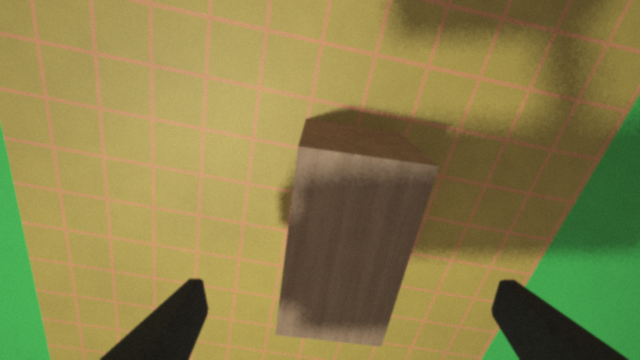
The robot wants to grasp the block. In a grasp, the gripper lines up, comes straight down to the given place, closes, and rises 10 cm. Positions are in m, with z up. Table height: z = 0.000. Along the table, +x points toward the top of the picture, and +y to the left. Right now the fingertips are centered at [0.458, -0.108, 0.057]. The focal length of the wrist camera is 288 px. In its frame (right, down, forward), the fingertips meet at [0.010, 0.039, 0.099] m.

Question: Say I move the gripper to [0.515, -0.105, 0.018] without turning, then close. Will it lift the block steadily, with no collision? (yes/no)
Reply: no
